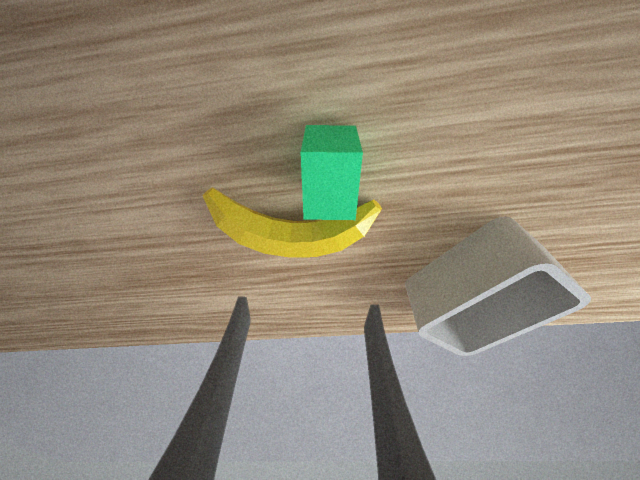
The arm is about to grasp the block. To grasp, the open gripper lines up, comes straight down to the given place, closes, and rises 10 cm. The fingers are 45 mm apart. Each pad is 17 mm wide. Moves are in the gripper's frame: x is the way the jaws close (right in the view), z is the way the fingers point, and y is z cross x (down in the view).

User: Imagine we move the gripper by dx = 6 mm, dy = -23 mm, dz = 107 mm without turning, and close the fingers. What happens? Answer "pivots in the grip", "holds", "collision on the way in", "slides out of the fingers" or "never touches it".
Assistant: holds
